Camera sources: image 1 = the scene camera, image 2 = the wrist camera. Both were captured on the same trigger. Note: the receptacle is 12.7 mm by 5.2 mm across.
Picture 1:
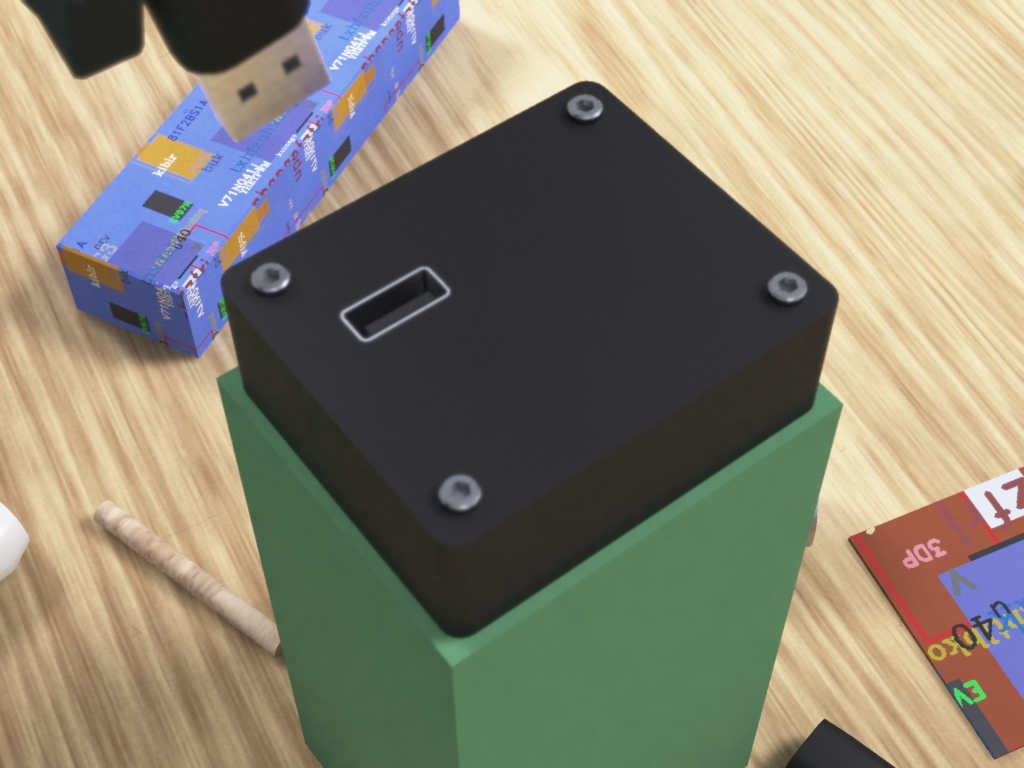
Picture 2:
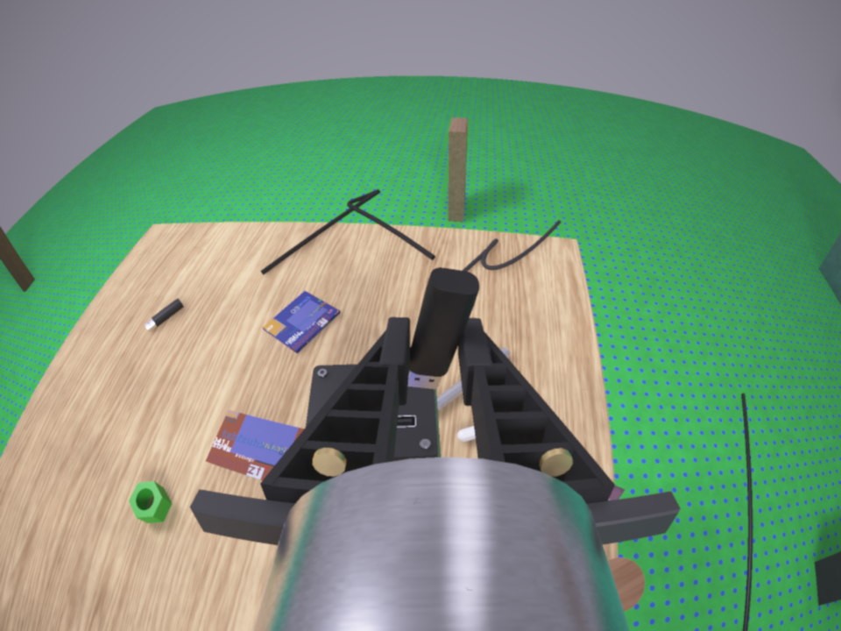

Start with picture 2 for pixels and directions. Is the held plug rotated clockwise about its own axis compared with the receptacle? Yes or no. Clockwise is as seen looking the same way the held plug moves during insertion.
yes

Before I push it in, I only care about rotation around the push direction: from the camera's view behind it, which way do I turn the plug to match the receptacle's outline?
Counterclockwise

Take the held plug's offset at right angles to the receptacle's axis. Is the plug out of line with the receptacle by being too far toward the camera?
Yes

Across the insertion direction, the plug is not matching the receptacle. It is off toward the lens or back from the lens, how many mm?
Toward the lens, 4 mm.

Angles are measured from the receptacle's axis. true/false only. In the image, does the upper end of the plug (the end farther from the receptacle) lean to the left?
false

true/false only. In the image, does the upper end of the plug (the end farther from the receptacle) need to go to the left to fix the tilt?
true

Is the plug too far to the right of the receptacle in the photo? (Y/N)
Y

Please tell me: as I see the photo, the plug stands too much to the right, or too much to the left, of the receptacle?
Too much to the right
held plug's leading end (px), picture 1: [275, 101]
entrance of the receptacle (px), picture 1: [395, 303]
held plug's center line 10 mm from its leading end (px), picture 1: [245, 37]
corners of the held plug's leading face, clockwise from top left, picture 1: [216, 119], [312, 58], [333, 83], [237, 145]
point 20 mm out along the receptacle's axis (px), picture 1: [384, 191]
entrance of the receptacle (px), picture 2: [401, 421]
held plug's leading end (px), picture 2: [421, 383]
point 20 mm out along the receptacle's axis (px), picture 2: [397, 399]
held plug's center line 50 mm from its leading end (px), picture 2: [452, 288]
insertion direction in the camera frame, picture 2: [0.03, 0.67, 0.75]
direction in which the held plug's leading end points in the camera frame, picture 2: [-0.17, 0.66, 0.73]
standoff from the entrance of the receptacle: 37 mm
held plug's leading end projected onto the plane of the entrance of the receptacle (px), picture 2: [424, 426]
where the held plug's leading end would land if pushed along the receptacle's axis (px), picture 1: [311, 327]
